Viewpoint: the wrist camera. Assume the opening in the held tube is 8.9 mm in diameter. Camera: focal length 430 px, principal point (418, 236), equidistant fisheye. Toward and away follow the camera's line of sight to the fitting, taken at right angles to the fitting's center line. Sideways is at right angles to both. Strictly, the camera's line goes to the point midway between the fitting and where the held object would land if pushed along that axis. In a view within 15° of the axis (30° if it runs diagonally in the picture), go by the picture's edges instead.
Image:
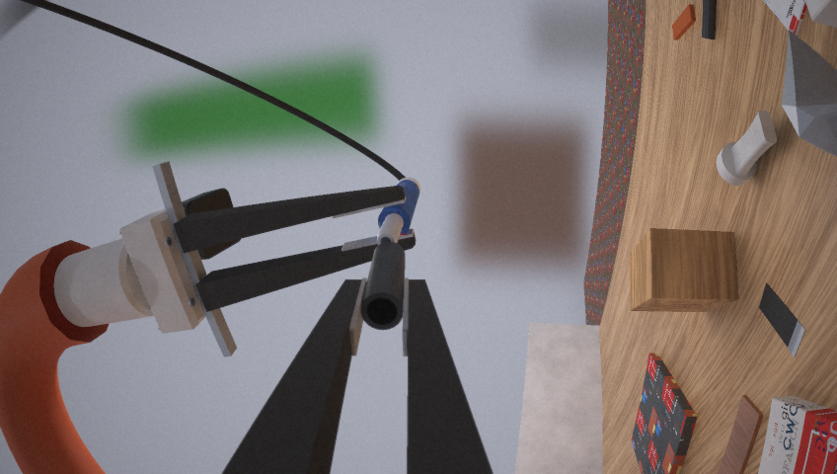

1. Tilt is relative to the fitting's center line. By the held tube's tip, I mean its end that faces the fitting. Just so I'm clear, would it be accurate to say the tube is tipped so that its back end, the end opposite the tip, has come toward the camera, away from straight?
Yes

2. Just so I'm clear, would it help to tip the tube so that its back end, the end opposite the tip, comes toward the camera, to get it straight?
No

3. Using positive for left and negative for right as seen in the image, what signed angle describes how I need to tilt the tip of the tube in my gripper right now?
-4°

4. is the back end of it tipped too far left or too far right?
right

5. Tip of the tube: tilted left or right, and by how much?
Left by 4°

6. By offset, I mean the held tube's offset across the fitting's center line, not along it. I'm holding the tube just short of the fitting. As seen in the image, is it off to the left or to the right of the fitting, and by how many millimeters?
To the right, 3.4 mm

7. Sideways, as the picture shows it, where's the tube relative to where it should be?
Too far right

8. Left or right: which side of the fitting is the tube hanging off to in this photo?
right

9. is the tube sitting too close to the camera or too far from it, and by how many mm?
too far from the camera, 4.7 mm
